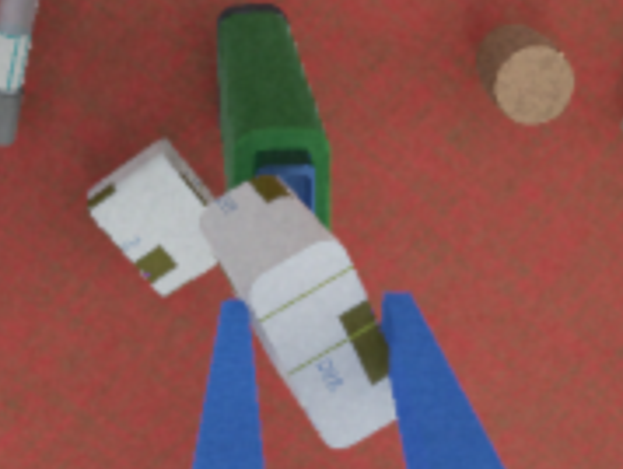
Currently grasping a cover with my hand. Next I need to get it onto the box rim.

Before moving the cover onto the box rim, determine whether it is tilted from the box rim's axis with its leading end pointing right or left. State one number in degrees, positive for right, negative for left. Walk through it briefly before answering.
Leading end at (276, 273)
20 mm back along its center line: (322, 333)
If it were straight, that would be at (286, 337)
The difference has a component of 35.4 px right
At about 6.88 px/mm, that's 35.4 / 6.88 = 5.1 mm
Its back end leans asin(5.1 / 20) = 15° that way, so its leading end points left
So: -15
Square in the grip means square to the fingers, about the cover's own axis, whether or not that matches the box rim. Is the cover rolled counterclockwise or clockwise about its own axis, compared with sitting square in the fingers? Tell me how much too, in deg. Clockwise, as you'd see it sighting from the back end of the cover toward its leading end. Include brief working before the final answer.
Across its leading end, its midline runs from (236, 297) to (315, 250)
Square in the fingers, that would run from (232, 281) to (319, 266)
So it's rolled about 23° counterclockwise
So: counterclockwise, 23°
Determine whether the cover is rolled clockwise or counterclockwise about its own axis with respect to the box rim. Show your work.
Across its leading end, its midline runs from (236, 297) to (315, 250)
Matched to the box rim, that would run from (232, 281) to (319, 266)
So it's rolled about 24° counterclockwise
So: counterclockwise
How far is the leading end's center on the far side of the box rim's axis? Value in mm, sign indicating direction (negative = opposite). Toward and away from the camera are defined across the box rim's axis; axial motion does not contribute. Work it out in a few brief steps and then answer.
Leading end at (276, 273), box rim at (286, 244)
Gap along the axis ≈ 20.9 mm
Pushed straight on, it lands at (267, 219)
Its miss has a component of 28.1 px closer to the camera
Scale that way ≈ 5.06 px/mm
Offset = 28.1 / 5.06 = 5.6 mm
So: -5.6
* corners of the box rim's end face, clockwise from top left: (256, 167), (315, 164), (314, 316), (258, 318)
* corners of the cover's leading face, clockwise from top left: (190, 213), (274, 165), (352, 328), (277, 372)
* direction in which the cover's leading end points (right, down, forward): [-0.30, -0.41, 0.86]
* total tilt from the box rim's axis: 15°
